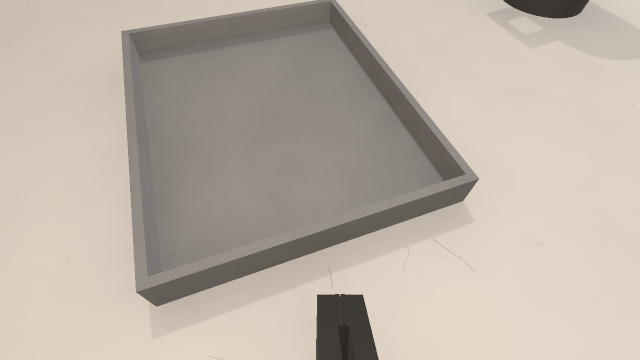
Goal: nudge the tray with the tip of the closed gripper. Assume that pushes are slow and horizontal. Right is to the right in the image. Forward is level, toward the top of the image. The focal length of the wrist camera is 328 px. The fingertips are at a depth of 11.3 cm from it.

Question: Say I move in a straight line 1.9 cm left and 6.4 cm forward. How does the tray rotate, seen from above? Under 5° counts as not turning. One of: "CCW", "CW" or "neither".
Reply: neither
